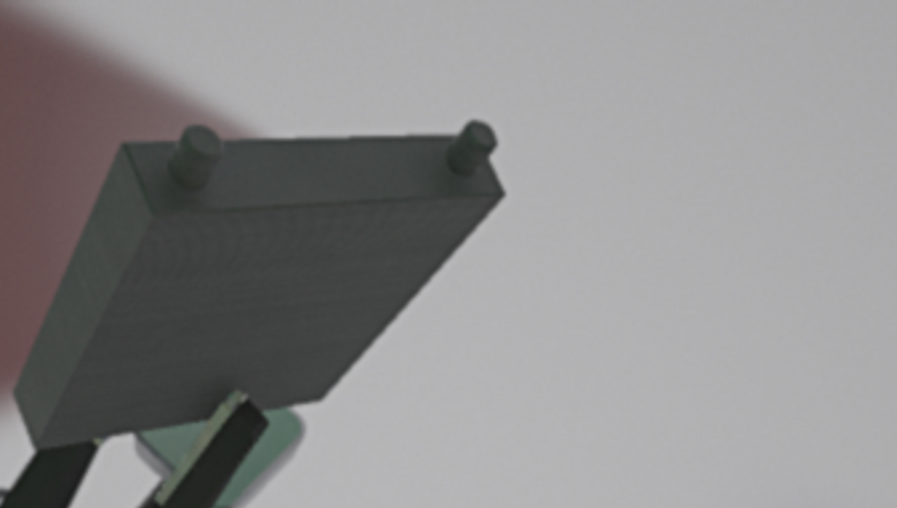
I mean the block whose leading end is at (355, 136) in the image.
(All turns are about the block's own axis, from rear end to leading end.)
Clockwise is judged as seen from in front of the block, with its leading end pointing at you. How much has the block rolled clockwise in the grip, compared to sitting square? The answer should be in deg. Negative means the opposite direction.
29
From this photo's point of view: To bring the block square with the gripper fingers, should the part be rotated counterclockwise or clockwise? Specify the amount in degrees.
counterclockwise, 29°
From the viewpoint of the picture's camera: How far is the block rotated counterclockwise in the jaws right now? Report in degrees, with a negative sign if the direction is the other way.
-29
